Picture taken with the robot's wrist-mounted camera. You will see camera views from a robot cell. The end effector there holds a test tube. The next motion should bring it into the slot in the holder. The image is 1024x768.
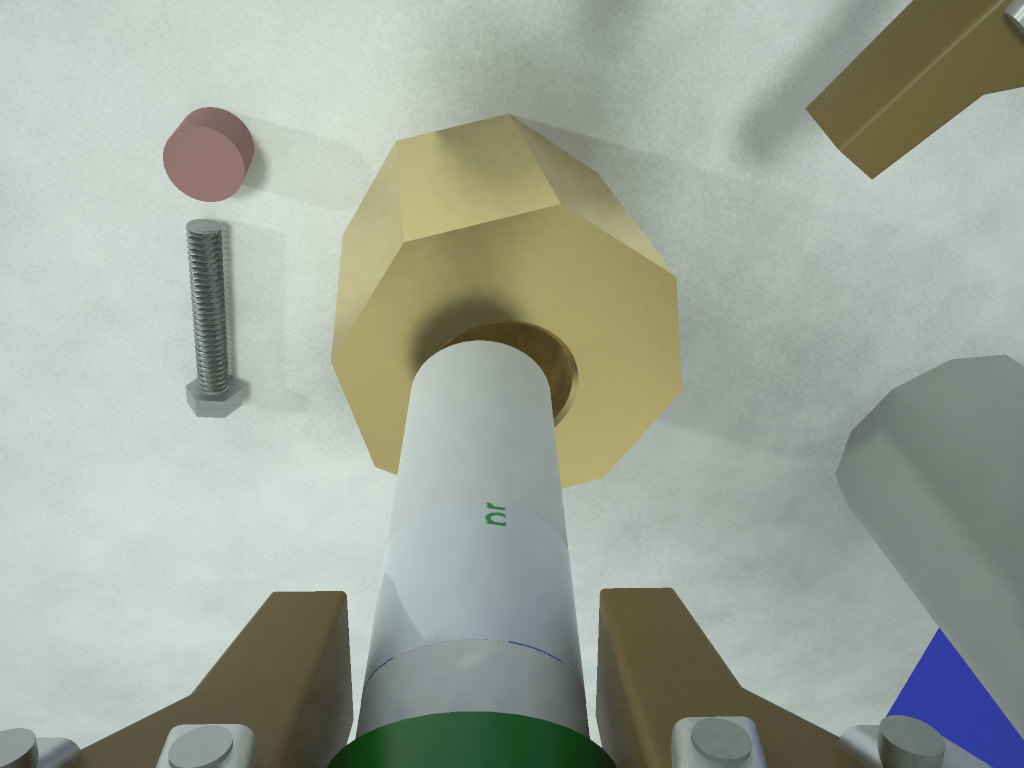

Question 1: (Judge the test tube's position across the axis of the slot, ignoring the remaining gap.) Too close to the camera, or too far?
Too close.
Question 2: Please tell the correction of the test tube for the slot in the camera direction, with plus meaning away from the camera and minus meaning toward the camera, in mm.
+5 mm
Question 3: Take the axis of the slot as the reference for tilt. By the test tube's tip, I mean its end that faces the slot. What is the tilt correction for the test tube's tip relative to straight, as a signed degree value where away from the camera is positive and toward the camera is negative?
-1.5°
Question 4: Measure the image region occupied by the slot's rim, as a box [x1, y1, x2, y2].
[425, 325, 573, 447]
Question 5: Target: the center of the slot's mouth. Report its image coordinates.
(500, 389)
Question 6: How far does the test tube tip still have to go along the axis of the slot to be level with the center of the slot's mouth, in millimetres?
8 mm
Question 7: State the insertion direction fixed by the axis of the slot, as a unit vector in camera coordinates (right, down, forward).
[-0.15, -0.58, 0.80]
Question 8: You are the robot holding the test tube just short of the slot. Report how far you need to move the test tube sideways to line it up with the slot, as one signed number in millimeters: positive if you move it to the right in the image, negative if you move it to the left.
+4 mm
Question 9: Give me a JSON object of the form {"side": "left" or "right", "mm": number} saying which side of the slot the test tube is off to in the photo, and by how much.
{"side": "left", "mm": 4}
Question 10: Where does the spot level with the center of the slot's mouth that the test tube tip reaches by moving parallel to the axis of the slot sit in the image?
(476, 374)
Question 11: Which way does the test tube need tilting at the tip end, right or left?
Left
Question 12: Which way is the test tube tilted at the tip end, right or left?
Right
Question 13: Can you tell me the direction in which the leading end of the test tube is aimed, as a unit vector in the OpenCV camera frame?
[-0.02, -0.58, 0.82]
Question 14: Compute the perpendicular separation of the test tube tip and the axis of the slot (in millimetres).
6
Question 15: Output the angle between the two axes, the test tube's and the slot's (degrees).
7.6
